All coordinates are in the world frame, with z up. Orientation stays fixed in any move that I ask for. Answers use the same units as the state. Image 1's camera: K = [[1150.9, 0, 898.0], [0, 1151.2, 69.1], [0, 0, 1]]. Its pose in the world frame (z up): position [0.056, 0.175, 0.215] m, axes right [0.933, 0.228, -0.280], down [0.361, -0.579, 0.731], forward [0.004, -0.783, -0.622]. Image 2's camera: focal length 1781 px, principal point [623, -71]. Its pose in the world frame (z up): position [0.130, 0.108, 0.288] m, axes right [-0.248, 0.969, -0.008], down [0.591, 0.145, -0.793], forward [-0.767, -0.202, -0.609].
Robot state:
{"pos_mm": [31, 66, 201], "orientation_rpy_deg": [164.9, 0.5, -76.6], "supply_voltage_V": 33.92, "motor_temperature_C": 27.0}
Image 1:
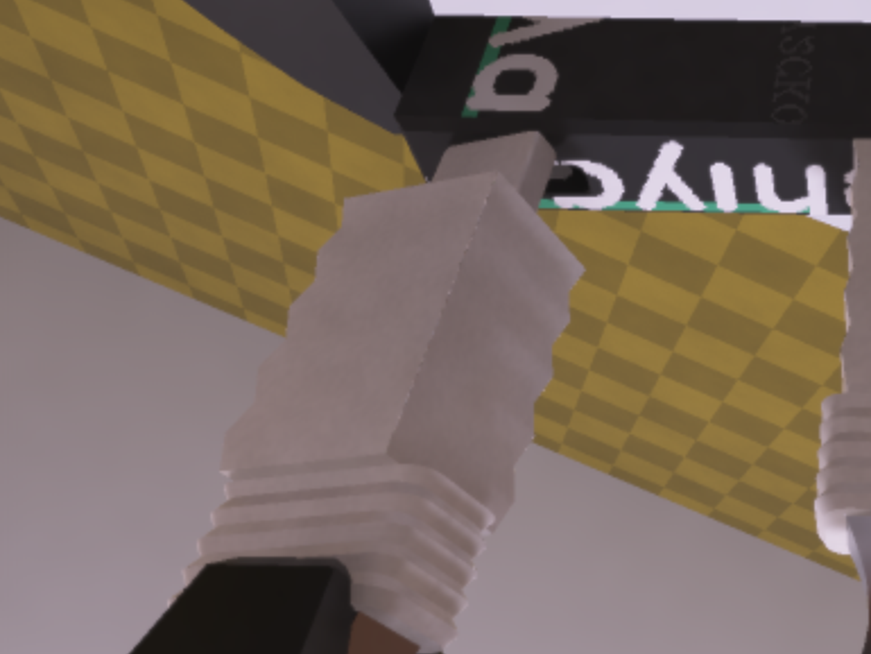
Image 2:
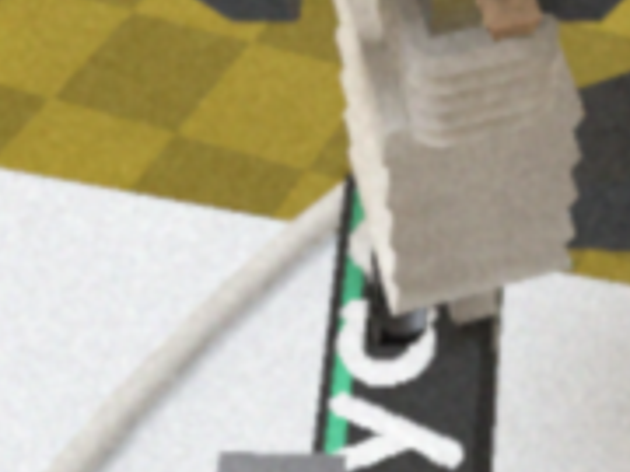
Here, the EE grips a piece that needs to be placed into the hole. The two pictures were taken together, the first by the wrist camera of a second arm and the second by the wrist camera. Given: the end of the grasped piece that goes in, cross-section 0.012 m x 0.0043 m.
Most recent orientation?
[164.9, 0.5, -76.6]
